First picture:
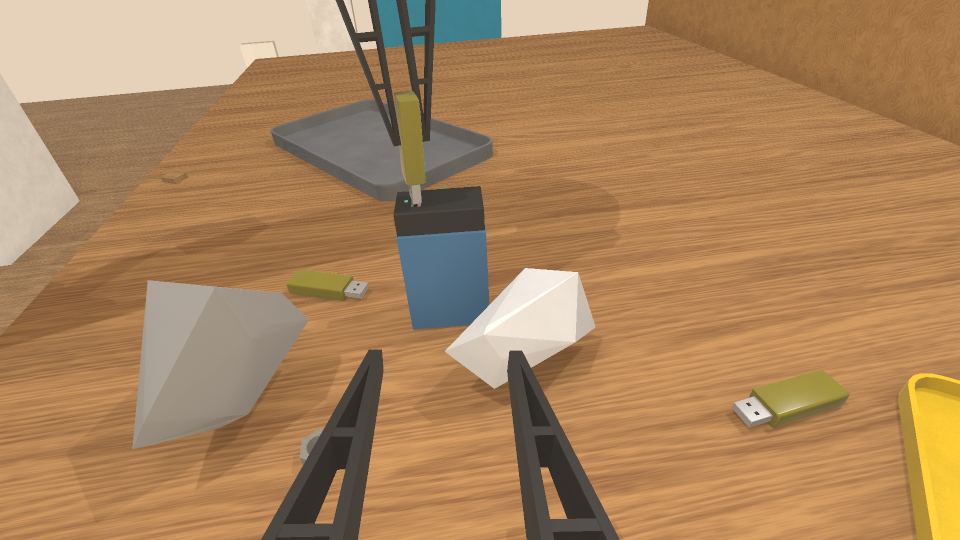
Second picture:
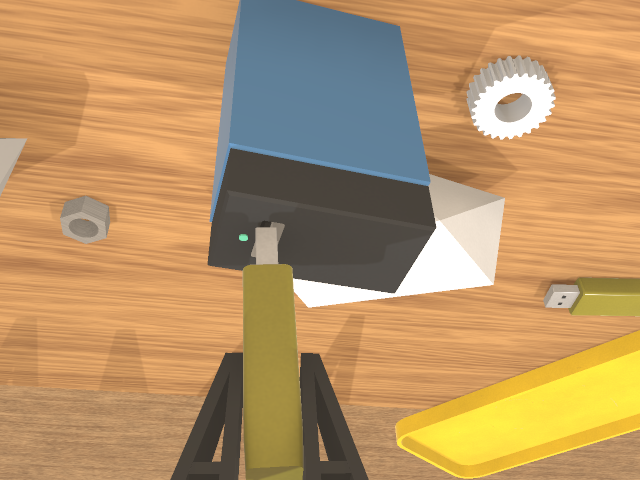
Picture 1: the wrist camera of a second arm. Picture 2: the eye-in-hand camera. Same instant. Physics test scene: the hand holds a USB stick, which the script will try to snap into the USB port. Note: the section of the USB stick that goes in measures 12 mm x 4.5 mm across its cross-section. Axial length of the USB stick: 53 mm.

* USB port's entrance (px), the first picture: x=416, y=201
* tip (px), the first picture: x=415, y=199
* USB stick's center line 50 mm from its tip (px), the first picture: x=406, y=103
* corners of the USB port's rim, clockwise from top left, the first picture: x=412, y=195, x=421, y=195, x=420, y=206, x=411, y=207
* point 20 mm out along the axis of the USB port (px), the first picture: x=411, y=166
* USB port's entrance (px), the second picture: x=267, y=240
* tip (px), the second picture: x=265, y=244
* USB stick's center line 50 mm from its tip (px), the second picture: x=273, y=467
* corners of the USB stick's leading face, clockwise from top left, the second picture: x=255, y=226, x=276, y=226, x=275, y=261, x=255, y=262
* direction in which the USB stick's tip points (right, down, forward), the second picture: [-0.08, -0.76, 0.65]
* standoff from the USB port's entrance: 1.2 mm
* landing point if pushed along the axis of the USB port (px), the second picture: x=266, y=240
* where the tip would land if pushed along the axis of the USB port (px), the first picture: x=415, y=201

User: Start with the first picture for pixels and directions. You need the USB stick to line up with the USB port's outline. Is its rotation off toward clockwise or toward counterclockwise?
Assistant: It's off toward counterclockwise.

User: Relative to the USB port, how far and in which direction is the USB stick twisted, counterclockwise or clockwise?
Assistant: It's twisted 12.6° counterclockwise.

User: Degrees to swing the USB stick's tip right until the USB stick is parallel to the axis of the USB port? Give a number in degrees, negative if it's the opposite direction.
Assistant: 2.7

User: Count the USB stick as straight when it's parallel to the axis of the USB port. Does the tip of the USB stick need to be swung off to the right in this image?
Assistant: Yes.

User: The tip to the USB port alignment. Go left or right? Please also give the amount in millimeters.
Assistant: right, 0.3 mm

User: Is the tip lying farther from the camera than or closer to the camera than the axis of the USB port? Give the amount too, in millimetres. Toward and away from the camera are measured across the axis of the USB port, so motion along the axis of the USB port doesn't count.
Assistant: 0.0 mm

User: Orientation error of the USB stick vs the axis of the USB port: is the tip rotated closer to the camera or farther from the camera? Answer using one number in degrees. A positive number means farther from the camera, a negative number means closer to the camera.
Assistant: -0.4

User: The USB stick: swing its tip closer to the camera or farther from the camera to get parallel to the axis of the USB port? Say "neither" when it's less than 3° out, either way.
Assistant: neither
